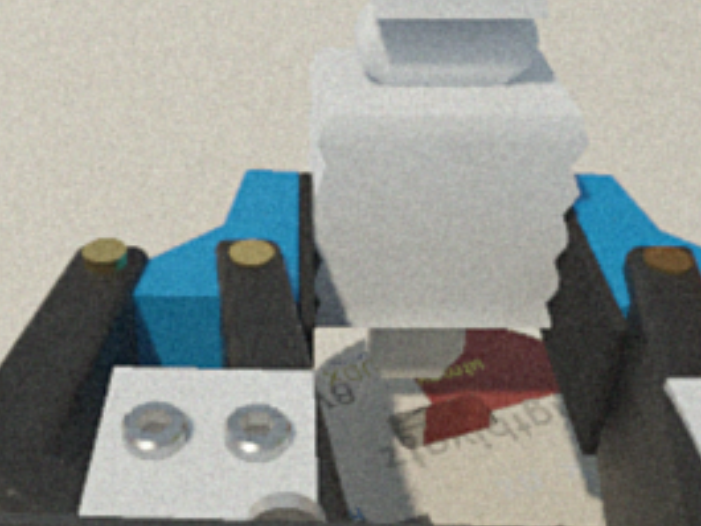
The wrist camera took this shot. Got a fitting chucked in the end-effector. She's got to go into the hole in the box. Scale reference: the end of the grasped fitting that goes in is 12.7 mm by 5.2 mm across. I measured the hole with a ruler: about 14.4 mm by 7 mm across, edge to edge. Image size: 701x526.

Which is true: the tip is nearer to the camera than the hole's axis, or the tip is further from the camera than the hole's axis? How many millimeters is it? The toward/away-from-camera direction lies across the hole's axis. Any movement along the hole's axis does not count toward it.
2 mm further

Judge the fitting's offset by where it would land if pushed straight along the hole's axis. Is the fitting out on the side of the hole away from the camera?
Yes

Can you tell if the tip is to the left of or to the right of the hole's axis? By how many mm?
5 mm left

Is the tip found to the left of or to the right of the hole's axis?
left
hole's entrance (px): (442, 420)

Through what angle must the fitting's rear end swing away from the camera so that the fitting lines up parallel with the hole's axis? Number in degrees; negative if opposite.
-1

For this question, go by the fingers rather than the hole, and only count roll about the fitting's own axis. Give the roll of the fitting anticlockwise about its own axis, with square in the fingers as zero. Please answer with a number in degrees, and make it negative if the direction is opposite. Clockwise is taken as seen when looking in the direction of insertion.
+2
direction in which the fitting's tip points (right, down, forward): [0.01, 0.85, 0.53]
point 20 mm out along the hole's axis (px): (451, 307)
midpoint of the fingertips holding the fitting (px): (421, 231)

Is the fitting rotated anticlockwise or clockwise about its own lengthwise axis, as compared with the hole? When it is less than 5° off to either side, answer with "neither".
clockwise

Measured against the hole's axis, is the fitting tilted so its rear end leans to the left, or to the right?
right

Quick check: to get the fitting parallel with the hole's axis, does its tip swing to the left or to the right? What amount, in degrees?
2° right
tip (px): (409, 370)

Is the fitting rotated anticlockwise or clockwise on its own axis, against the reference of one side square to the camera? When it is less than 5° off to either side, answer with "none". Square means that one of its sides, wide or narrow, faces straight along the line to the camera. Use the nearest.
anticlockwise
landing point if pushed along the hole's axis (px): (407, 407)
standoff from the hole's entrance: 7 mm
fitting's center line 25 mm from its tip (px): (426, 216)
